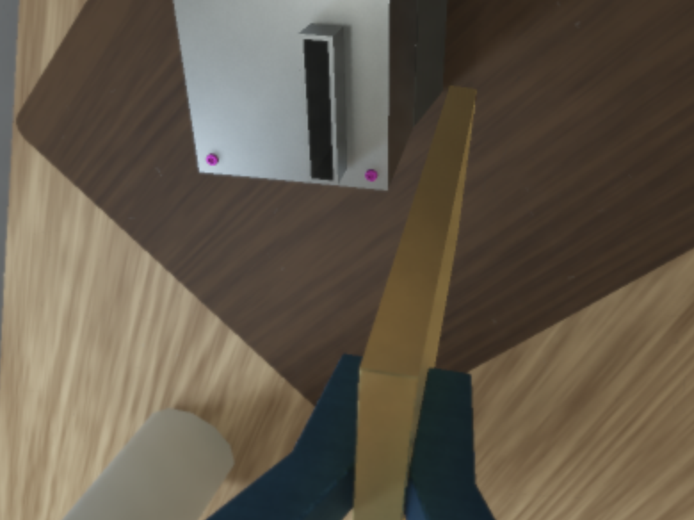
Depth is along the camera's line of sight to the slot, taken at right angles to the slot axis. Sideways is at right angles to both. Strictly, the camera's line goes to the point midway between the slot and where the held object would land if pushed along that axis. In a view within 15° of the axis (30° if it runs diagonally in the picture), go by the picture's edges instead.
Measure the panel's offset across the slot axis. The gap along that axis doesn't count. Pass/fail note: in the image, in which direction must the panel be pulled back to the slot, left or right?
Left
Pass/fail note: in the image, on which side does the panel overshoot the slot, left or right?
Right
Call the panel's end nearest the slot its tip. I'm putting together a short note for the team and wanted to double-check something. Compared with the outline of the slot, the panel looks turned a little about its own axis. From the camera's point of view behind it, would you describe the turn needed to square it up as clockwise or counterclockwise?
Counterclockwise
